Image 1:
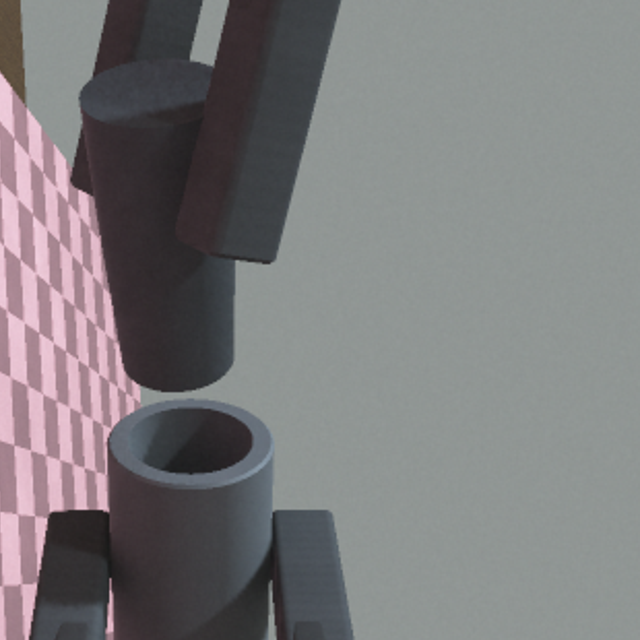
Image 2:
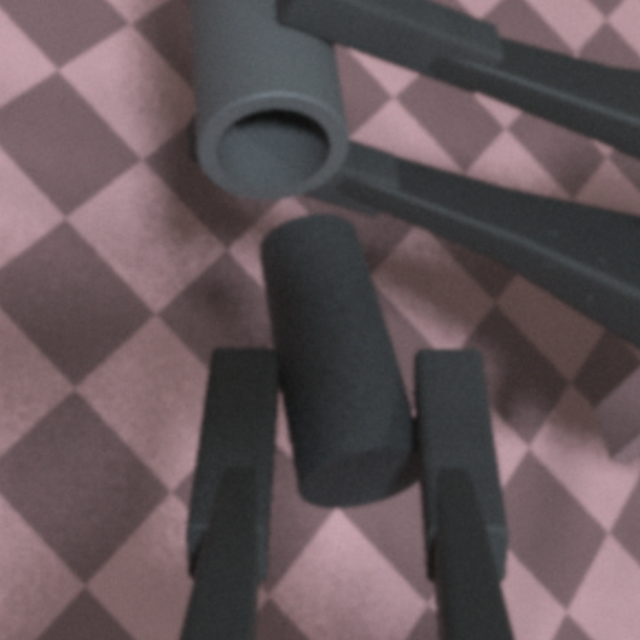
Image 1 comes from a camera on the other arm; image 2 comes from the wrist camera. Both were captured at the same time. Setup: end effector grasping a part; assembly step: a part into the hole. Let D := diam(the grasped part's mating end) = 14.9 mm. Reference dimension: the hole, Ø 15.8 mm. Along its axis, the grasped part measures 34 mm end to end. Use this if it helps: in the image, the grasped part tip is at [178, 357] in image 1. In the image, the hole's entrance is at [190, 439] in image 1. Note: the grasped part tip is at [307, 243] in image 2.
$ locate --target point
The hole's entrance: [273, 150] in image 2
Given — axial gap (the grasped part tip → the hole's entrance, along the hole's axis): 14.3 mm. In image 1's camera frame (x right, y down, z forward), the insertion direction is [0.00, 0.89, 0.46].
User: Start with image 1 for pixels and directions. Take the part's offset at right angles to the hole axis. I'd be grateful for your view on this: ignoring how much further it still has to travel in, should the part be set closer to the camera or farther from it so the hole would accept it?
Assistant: farther
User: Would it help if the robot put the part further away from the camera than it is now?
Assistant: Yes
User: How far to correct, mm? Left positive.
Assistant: -1.4 mm
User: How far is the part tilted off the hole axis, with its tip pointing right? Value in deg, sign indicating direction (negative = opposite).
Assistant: +3.6
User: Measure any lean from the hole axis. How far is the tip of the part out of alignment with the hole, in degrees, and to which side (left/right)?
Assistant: 3.6 degrees, right
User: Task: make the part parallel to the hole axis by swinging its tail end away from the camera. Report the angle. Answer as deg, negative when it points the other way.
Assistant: +8.8
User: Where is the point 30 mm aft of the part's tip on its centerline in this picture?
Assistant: [158, 129]
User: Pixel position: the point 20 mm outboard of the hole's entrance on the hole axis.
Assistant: [190, 296]
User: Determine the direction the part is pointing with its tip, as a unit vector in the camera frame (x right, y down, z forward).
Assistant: [0.07, 0.81, 0.59]
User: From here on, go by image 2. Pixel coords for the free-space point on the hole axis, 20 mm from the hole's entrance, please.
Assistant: [285, 260]
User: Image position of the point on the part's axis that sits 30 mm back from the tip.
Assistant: [355, 446]
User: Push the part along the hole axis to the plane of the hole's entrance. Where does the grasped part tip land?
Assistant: [298, 166]
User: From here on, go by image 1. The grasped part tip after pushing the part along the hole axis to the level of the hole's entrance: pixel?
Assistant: [179, 459]
